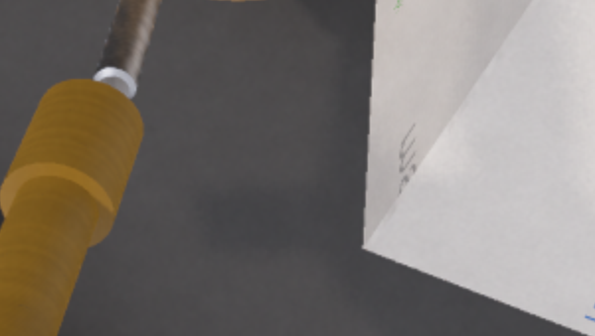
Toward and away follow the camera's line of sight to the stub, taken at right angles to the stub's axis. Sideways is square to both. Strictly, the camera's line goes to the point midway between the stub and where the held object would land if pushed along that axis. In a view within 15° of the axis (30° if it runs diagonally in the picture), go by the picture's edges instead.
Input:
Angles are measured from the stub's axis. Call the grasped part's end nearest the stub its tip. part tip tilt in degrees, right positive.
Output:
2

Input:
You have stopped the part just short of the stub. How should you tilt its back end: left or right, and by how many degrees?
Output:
Right, 2°

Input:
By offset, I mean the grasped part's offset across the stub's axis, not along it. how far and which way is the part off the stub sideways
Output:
1 mm left

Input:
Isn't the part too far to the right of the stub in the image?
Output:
No

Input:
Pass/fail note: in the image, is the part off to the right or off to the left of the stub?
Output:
Off to the left

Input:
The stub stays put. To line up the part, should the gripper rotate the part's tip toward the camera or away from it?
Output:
Rotate the tip 2° toward the camera.
